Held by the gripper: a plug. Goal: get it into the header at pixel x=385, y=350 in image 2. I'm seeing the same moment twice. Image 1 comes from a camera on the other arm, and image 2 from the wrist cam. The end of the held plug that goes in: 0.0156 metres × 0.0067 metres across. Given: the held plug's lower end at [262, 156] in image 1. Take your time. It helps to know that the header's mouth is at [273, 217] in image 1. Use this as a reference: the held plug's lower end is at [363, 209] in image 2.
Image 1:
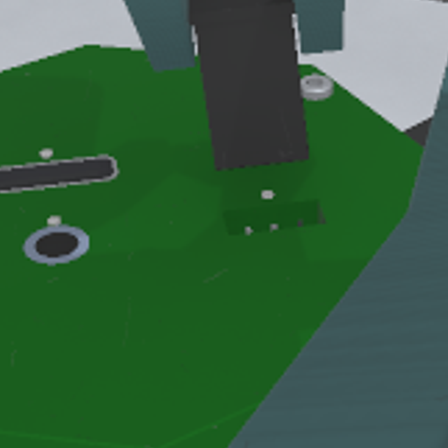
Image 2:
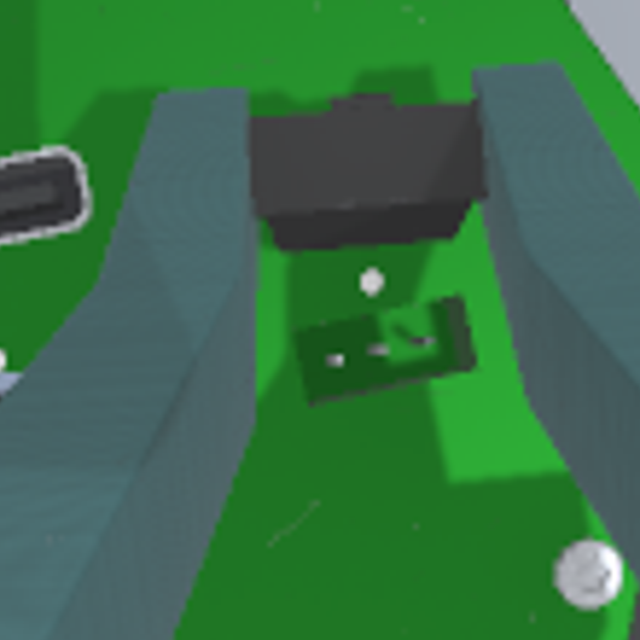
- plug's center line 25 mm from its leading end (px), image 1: [244, 21]
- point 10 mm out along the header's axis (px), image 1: [272, 165]
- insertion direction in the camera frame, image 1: [-0.02, 0.87, 0.49]
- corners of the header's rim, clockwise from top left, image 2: [291, 330], [462, 293], [479, 368], [308, 407]
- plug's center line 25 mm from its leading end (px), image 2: [366, 166]
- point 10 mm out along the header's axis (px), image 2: [399, 349]
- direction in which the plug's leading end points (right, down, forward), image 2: [0.10, 0.18, 0.98]
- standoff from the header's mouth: 3.7 mm
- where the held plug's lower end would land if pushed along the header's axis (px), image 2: [359, 213]
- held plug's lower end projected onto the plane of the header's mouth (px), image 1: [263, 174]

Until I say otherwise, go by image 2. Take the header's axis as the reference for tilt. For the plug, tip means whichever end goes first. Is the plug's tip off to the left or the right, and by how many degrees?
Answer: The right, 5°

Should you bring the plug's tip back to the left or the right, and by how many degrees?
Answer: The left, 5°

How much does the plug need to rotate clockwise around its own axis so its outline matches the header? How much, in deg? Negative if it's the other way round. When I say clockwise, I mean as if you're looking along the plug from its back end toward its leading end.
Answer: -8

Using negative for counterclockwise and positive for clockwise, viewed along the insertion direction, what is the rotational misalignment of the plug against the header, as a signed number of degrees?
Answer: +8°

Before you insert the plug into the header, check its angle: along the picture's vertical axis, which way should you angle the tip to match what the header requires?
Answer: Up

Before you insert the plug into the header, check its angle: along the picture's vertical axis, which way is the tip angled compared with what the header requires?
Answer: Down

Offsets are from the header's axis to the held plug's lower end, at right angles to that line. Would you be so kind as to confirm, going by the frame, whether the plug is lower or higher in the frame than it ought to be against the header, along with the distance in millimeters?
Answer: Higher, 12.5 mm

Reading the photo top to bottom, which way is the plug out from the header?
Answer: Toward the top
